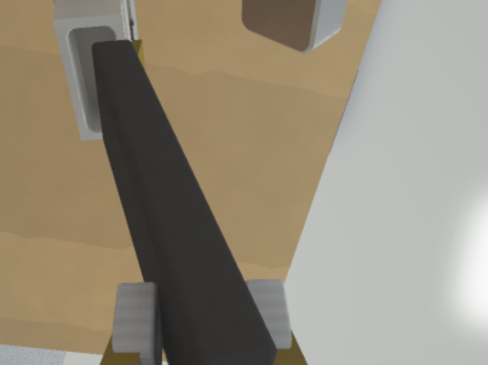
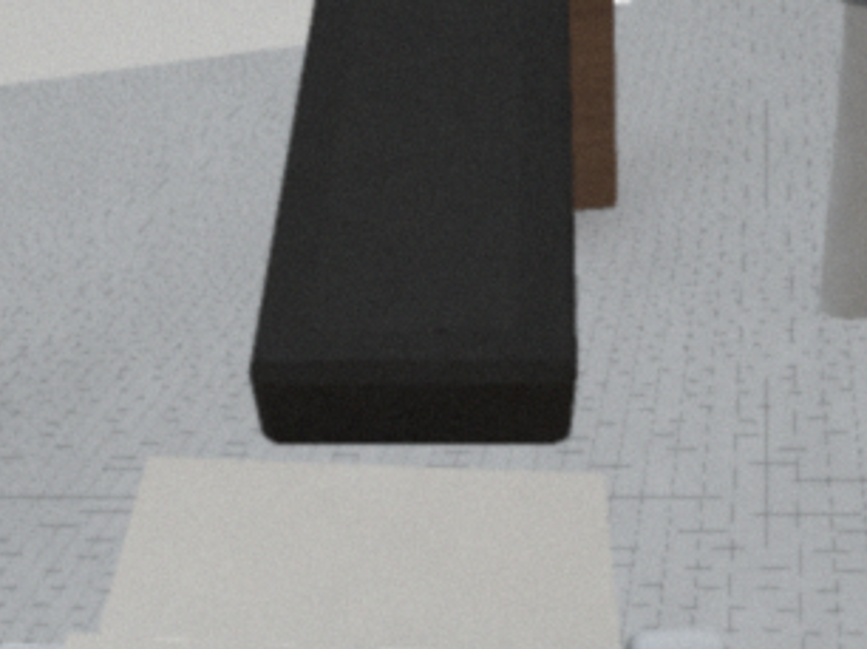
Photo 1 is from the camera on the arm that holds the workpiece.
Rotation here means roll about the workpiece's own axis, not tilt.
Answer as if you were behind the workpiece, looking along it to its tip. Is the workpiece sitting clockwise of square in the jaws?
Yes
